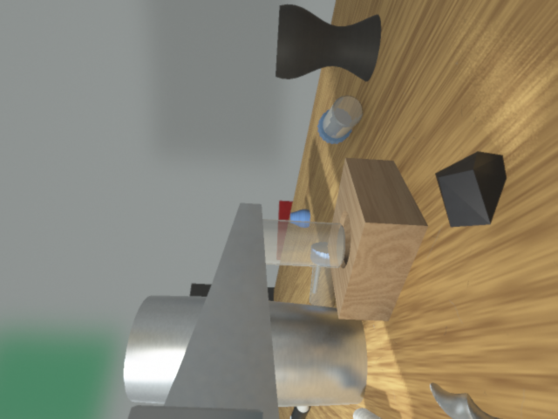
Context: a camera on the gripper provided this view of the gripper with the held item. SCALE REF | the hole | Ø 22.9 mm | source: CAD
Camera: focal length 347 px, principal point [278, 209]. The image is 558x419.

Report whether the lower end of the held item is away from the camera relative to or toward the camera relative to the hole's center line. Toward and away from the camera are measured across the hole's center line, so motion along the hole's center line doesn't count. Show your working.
Leading end at [340, 245], hole at [343, 239]
Gap along the axis ≈ 2.1 mm
Pushed straight in, it lands at [345, 245]
Its miss has a component of 1.8 px toward the camera
Scale that way ≈ 0.51 px/mm
Offset = 1.8 / 0.51 = 3.5 mm
So: toward
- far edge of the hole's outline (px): [338, 239]
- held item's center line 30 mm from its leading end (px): [273, 241]
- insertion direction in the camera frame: [1.00, 0.06, 0.03]
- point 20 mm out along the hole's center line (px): [300, 236]
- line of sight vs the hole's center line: 77°
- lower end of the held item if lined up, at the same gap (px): [339, 239]
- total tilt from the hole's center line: 0°
